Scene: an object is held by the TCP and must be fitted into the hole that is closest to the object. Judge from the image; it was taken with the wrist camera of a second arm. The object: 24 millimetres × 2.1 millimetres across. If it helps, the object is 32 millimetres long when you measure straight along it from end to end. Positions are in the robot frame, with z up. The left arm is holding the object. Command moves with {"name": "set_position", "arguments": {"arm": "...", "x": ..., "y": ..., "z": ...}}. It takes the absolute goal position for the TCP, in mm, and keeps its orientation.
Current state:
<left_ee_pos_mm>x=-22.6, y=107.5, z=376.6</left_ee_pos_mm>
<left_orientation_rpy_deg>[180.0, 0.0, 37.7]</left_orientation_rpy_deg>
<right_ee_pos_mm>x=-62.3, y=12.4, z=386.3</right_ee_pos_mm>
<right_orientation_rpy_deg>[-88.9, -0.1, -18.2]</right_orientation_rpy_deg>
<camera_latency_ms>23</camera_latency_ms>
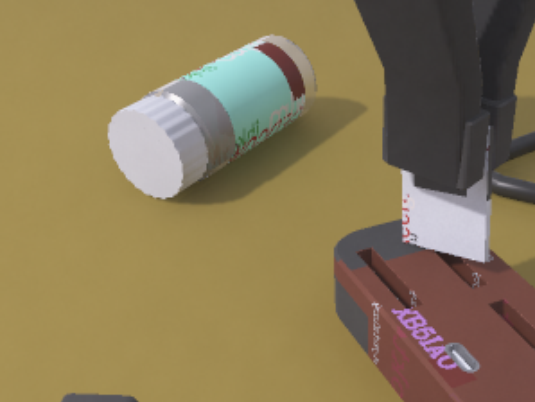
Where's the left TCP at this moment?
x=-22.6, y=107.5, z=376.6

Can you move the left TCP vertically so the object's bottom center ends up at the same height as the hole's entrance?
{"name": "set_position", "arguments": {"arm": "left", "x": -22.6, "y": 107.5, "z": 374.6}}

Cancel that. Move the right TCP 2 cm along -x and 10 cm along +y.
{"name": "set_position", "arguments": {"arm": "right", "x": -82.3, "y": 112.4, "z": 386.3}}

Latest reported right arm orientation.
[-88.9, -0.1, -18.2]
